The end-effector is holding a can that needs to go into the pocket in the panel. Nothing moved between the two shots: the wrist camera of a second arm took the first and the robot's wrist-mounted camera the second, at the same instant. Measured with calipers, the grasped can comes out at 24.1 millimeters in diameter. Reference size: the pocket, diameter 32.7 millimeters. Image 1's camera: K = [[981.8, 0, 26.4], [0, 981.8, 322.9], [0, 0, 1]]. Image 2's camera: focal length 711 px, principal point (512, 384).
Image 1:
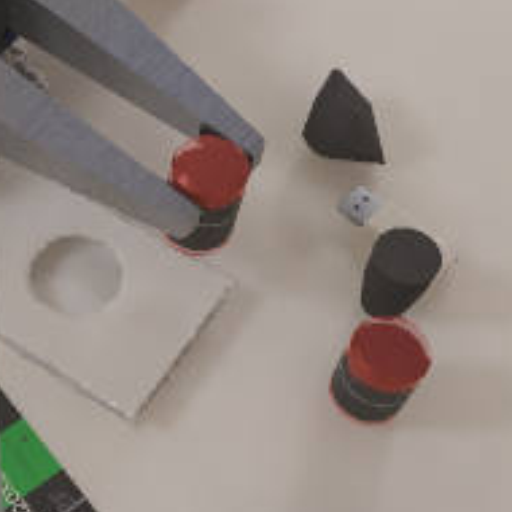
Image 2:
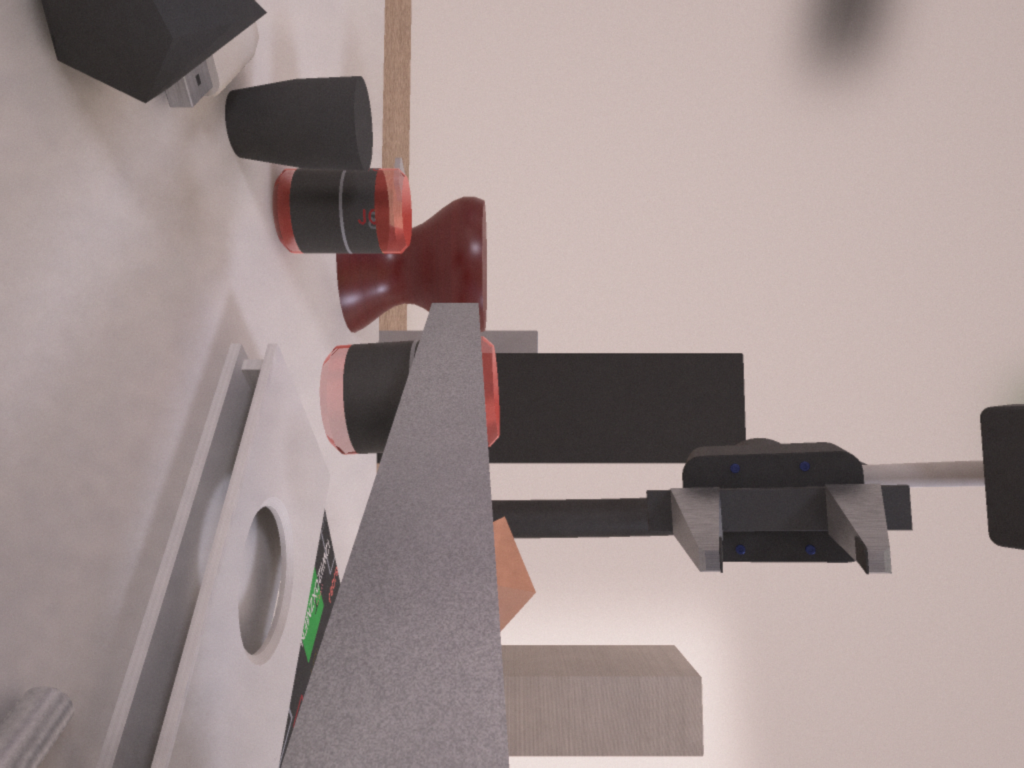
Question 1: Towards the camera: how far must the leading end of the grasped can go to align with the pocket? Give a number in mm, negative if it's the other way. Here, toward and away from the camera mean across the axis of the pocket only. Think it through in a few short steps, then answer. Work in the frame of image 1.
Image 1: leading end at (194, 230), pocket at (76, 272)
Image 2: leading end at (333, 400), pocket at (269, 578)
Let g be the gap along the axis, d the offset away from image 1's camera, and s the offset to the right in image 1
s ≈ 39.6 mm
In image 1 it looks 12.5 mm out along the axis: 0.51 g + 0.85 d - 0.1 s = 12.5
In image 2 it looks 10.2 mm out along the axis: 0.95 g - 0.31 d - 0.05 s = 10.2
Solving: g = 16.0 mm, d = 9.8 mm
Answer: 9.8
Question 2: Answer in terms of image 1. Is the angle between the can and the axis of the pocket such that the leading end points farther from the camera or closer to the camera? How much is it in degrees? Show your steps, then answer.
Leading end at (194, 230)
30 mm back along its center line: (208, 174)
If it were straight, that would be at (203, 177)
The difference has a component of 2.9 px farther from the camera
At about 2.63 px/mm, that's 2.9 / 2.63 = 1.1 mm
Its back end leans asin(1.1 / 30) = 2° that way, so its leading end points closer to the camera
Answer: closer, 2 degrees
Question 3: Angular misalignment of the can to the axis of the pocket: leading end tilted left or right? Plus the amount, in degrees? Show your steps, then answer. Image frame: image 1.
Leading end at (194, 230)
30 mm back along its center line: (208, 174)
If it were straight, that would be at (203, 177)
The difference has a component of 5.5 px right
At about 3.26 px/mm, that's 5.5 / 3.26 = 1.7 mm
Its back end leans asin(1.7 / 30) = 3° that way, so its leading end points left
Answer: left, 3 degrees
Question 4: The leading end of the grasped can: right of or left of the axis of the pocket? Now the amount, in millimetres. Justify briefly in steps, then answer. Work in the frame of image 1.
Leading end at (194, 230), pocket at (76, 272)
Gap along the axis ≈ 15.8 mm
Pushed straight in, it lands at (190, 254)
Its miss has a component of 113.5 px right
Scale that way ≈ 2.86 px/mm
Offset = 113.5 / 2.86 = 39.7 mm
Answer: right, 39.7 mm
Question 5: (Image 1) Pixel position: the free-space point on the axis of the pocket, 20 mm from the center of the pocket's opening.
(74, 241)
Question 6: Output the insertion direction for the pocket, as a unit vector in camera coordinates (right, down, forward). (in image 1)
[0.06, 0.46, 0.88]
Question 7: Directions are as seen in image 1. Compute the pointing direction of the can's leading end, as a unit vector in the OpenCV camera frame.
[0.00, 0.49, 0.87]
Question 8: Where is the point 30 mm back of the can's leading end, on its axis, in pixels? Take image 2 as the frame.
(469, 392)
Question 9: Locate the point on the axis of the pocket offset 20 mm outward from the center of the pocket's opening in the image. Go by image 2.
(357, 578)
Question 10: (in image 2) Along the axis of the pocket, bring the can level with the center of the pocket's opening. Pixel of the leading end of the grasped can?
(261, 400)
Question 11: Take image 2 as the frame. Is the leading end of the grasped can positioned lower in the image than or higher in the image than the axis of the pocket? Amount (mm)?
higher, 39.3 mm
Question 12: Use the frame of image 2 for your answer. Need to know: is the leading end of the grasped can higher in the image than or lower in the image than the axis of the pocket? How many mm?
higher, 39.3 mm
